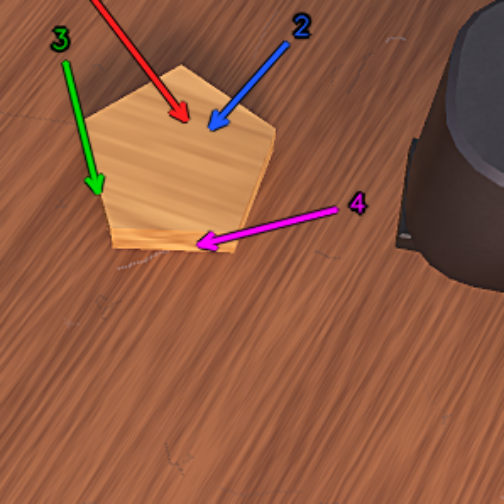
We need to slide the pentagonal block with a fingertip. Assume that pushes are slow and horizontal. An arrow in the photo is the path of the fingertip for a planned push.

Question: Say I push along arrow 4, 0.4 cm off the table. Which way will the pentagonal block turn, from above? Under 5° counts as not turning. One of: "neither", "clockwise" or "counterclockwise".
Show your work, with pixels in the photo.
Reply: The push goes from [335, 209] to [200, 244].
In the photo, it goes mostly left.
The center of mass is at [177, 164].
The push's line passes below the center of mass.
Pushing left, below the center of mass, turns it clockwise.
Answer: clockwise
